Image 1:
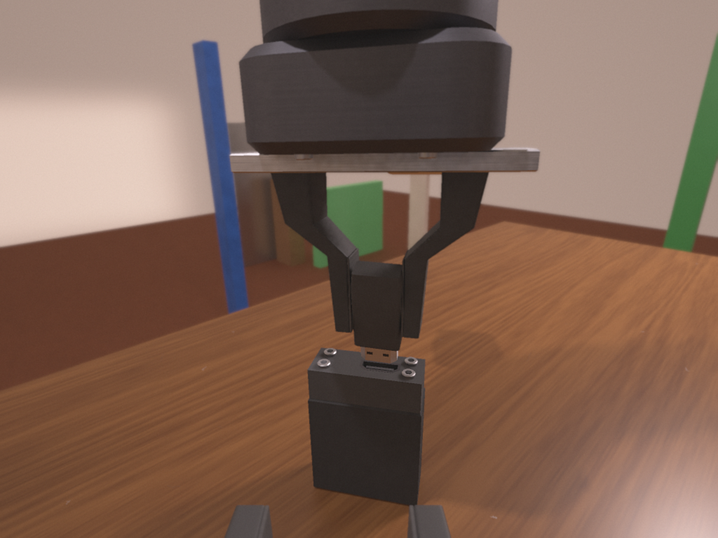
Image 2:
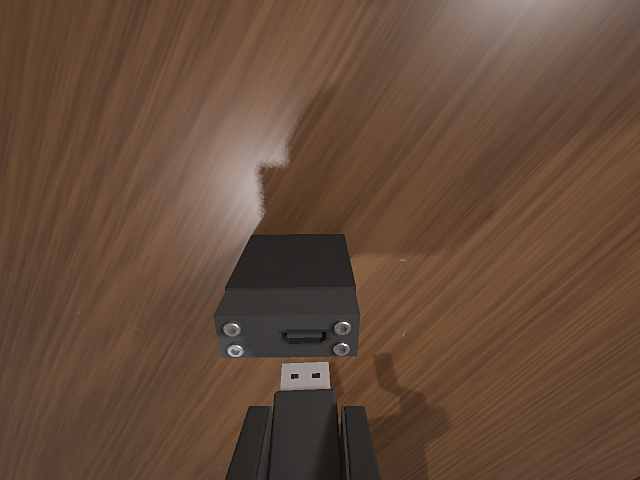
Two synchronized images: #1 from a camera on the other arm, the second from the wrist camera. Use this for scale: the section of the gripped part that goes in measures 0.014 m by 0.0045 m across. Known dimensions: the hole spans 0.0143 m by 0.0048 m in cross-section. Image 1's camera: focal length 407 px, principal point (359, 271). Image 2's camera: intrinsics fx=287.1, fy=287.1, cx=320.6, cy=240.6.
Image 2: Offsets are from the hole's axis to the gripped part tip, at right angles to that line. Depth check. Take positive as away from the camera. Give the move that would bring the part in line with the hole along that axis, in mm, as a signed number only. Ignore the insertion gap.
-4.5

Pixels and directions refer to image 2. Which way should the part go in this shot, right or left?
It should go left.

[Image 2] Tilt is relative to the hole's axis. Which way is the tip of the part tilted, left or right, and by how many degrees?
Left, 2.3 degrees

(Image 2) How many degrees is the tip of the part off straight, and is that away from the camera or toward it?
13.9°, toward the camera

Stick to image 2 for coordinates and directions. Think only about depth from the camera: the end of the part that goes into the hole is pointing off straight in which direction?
Toward the camera

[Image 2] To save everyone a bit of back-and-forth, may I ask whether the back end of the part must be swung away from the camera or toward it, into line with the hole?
Toward
